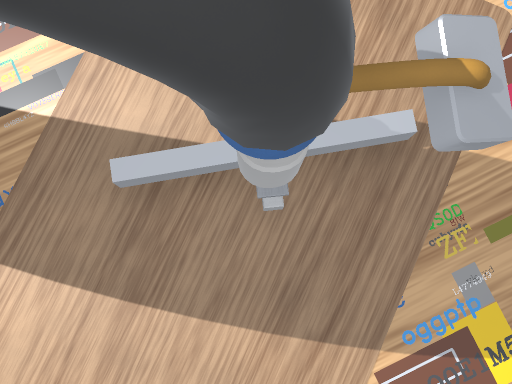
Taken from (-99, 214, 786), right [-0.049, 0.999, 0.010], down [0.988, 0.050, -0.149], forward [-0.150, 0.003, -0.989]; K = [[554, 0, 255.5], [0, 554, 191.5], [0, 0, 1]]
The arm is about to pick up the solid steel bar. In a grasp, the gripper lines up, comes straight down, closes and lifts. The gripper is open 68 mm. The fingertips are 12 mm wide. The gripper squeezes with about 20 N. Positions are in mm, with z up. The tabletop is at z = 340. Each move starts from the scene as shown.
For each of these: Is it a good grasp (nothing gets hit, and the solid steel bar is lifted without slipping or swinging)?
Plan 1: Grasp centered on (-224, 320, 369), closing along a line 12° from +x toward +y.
No
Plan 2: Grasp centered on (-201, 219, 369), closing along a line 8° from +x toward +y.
No
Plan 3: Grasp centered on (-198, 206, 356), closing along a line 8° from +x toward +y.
Yes
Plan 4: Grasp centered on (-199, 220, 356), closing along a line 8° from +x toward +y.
Yes
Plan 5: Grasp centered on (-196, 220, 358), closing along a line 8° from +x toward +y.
Yes
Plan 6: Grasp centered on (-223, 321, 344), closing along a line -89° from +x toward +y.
No
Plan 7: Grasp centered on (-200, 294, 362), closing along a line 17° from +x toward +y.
No
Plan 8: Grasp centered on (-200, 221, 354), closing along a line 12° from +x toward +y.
Yes
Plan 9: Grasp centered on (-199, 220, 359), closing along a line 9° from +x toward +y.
Yes
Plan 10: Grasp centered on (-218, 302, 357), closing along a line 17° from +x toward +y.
No
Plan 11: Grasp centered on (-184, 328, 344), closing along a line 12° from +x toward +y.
No
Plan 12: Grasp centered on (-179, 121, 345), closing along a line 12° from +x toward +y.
No
